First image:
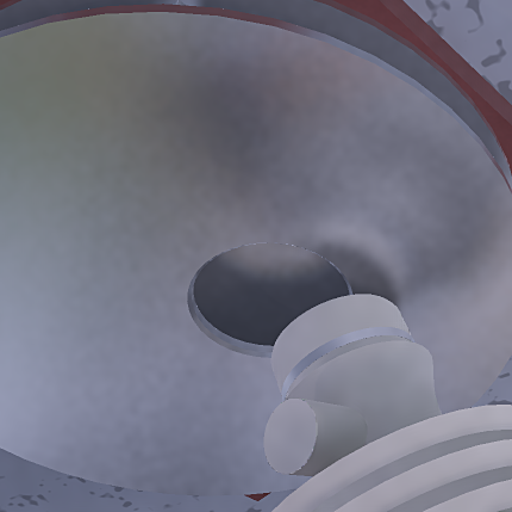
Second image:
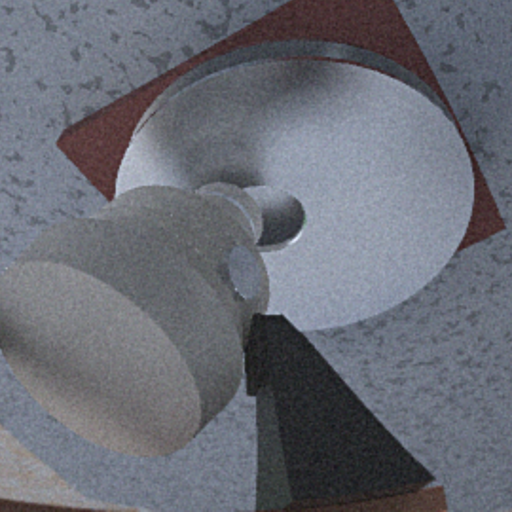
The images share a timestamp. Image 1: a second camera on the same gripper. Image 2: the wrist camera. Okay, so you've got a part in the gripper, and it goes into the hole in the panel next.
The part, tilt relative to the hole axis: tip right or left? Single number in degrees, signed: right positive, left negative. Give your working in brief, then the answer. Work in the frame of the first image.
Tip at [335, 336]
30 mm back along its center line: [398, 486]
If it were straight, that would be at [332, 485]
The difference has a component of 68.0 px right
At about 6.51 px/mm, that's 68.0 / 6.51 = 10.4 mm
Its back end leans asin(10.4 / 30) = 20° that way, so its tip points left
Answer: -20
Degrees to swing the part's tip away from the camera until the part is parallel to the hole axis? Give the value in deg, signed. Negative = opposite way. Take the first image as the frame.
7
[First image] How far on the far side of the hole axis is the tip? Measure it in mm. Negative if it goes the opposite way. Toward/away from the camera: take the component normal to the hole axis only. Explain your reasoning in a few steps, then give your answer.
The first image: tip at [335, 336], hole at [271, 303]
The second image: tip at [226, 216], hole at [260, 221]
Let g be the gap along the axis, d the offset away from the first image's camera, and s the offset to the right in the first image
s ≈ 11.6 mm
In the first image it looks 5.0 mm out along the axis: 0.71 g + 0.7 d - 0.04 s = 5.0
In the second image it looks -0.6 mm out along the axis: 0.69 g - 0.7 d - 0.2 s = -0.6
Solving: g = 5.1 mm, d = 2.6 mm
Answer: 2.6
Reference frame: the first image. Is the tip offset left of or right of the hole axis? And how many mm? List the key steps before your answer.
Tip at [335, 336], hole at [271, 303]
Gap along the axis ≈ 5.1 mm
Pushed straight in, it lands at [336, 315]
Its miss has a component of 65.2 px right
Scale that way ≈ 5.64 px/mm
Offset = 65.2 / 5.64 = 11.6 mm
Answer: right, 11.6 mm
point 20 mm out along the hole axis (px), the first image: [262, 393]
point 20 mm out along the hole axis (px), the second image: [256, 268]
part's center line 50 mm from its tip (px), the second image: [141, 310]
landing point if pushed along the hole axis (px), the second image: [228, 205]
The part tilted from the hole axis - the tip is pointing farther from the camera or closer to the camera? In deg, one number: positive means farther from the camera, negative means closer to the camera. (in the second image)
12
